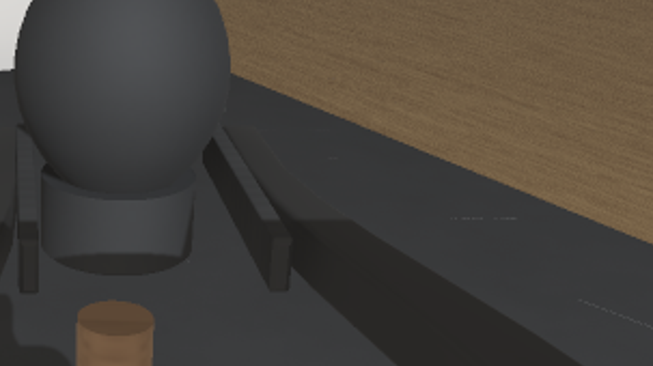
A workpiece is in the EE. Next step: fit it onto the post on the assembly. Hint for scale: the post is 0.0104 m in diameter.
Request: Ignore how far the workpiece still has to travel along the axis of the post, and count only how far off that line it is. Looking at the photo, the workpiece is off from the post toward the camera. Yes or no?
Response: No

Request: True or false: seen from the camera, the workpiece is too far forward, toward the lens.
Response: False
